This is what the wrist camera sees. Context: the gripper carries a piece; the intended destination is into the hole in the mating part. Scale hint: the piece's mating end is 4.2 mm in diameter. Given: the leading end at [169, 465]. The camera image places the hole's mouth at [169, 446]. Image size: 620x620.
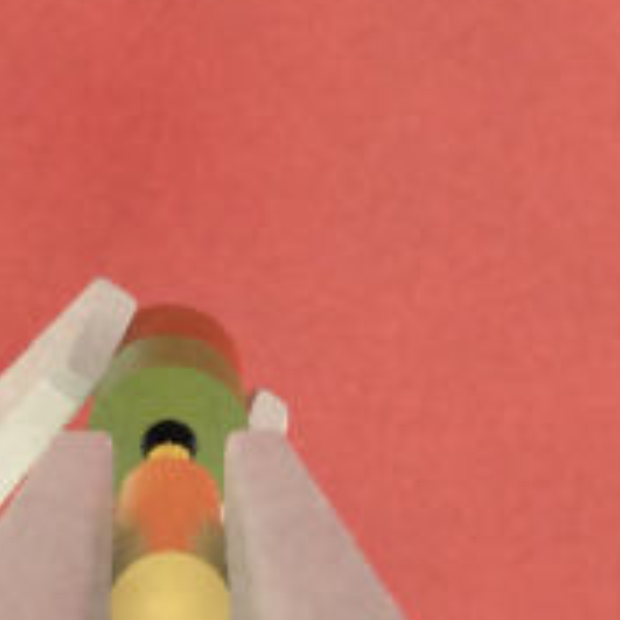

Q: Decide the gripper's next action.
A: It's lined up and straight, so slide it straight in.
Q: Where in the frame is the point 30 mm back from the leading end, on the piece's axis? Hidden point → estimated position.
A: [169, 603]
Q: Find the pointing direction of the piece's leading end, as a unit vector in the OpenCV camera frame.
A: [-0.04, -0.31, 0.95]
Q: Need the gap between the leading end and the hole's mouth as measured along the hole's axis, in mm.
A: 5 mm
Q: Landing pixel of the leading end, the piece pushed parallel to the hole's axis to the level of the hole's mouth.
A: [169, 446]
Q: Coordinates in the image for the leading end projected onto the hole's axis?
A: [169, 465]
